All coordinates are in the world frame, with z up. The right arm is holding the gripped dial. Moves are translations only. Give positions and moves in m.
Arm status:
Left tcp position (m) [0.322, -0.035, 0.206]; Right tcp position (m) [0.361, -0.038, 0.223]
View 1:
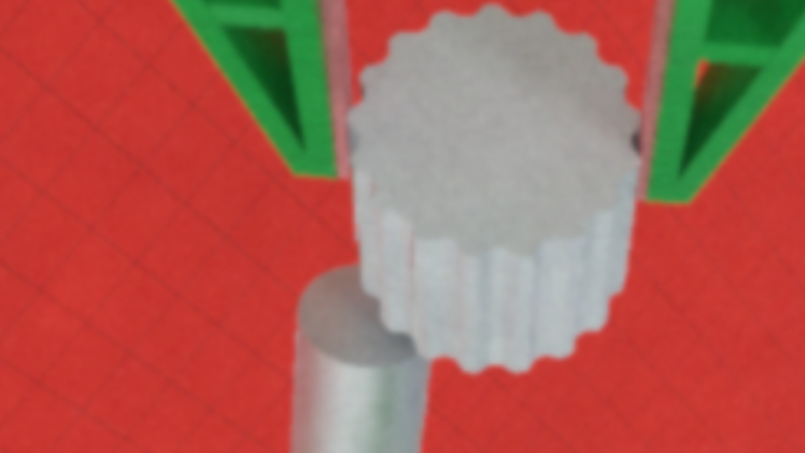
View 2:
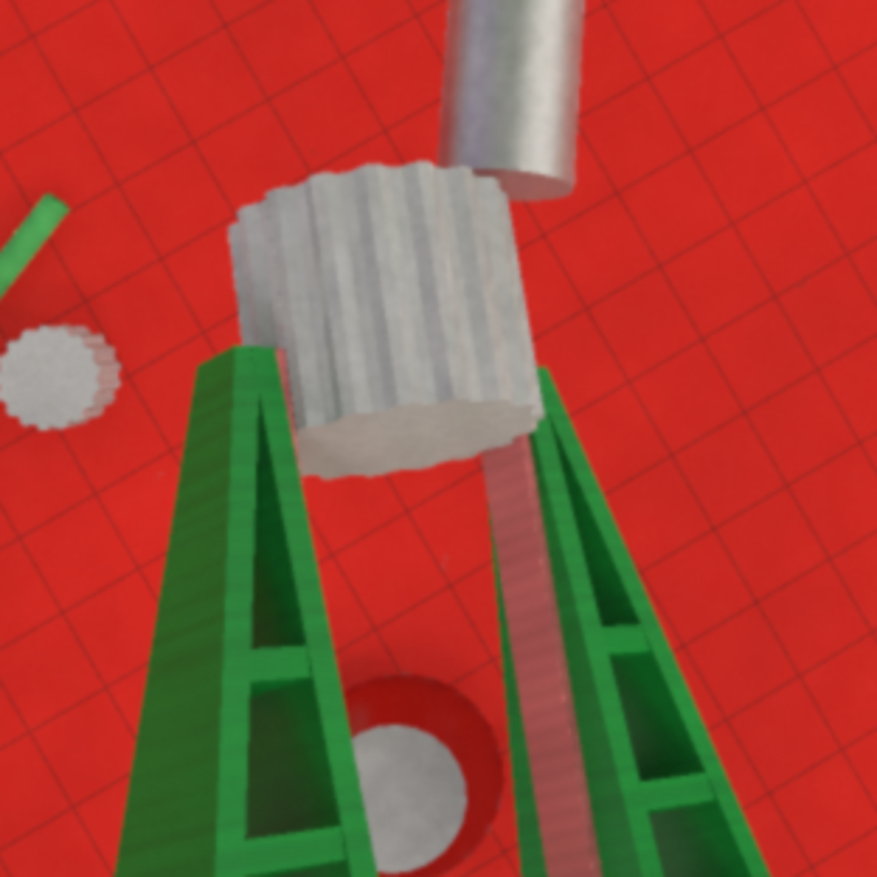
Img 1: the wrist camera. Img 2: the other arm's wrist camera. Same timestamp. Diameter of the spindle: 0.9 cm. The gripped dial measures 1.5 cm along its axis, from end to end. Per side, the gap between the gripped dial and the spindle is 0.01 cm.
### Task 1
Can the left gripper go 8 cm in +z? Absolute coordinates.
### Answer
[0.322, -0.035, 0.286]
